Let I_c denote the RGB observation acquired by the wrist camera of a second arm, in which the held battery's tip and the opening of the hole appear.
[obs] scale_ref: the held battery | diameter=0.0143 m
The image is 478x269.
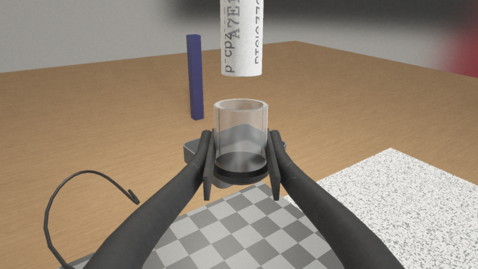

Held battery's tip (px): [241, 74]
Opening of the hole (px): [240, 104]
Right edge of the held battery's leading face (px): [261, 74]
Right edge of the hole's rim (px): [263, 104]
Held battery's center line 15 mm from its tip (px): [241, 29]
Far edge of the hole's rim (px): [240, 99]
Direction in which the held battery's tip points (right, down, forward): [0.00, 0.95, 0.32]
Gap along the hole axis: 10 mm
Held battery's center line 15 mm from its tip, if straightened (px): [241, 29]
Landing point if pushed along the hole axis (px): [241, 101]
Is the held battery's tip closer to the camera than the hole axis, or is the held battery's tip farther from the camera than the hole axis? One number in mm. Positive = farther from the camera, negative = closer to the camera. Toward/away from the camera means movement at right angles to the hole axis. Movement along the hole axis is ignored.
4
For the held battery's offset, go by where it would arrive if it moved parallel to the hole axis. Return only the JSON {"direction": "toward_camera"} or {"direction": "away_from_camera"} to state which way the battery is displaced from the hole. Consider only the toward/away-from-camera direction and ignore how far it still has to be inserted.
{"direction": "away_from_camera"}
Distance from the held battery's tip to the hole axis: 4 mm
